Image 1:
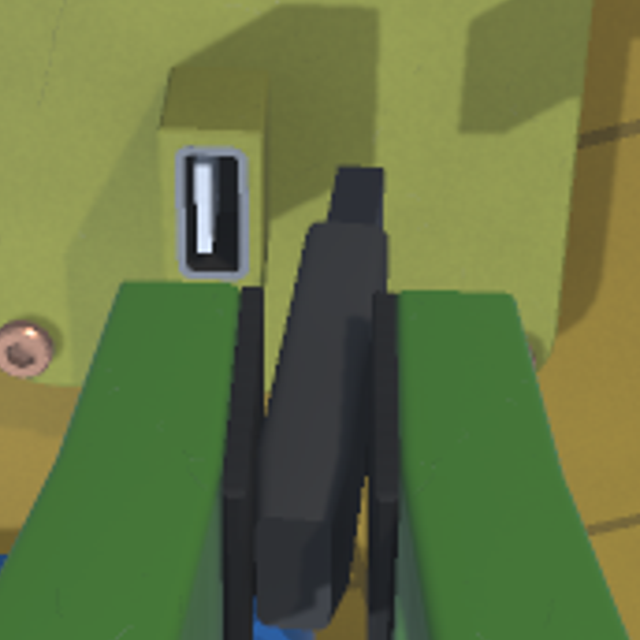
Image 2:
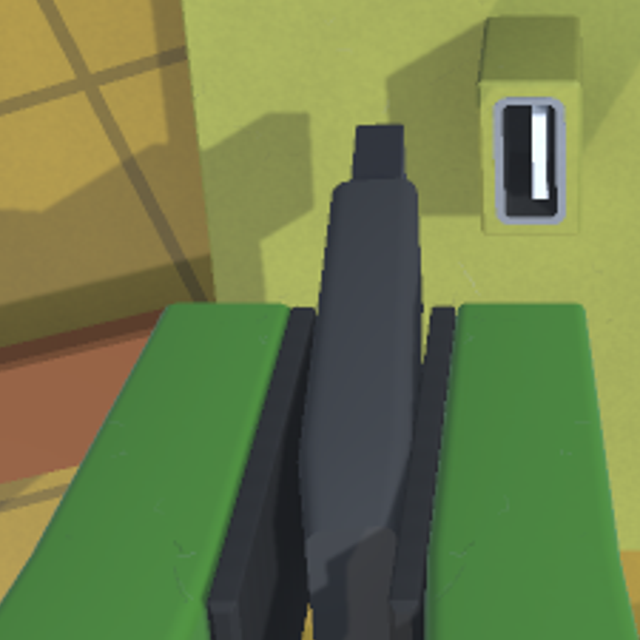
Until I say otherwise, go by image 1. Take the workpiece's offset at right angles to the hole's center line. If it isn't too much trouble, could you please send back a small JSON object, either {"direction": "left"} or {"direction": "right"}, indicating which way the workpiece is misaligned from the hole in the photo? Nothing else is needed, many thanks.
{"direction": "right"}
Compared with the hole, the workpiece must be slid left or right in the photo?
Left
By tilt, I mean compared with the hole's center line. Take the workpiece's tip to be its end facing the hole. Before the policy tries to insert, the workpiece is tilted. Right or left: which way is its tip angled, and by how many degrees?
Right, 5.2 degrees
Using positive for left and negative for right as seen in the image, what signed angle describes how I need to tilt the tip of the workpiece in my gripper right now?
5.2°
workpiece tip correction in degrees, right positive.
-5.2
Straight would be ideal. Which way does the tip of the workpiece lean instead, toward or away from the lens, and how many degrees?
Toward the lens, 2.5°
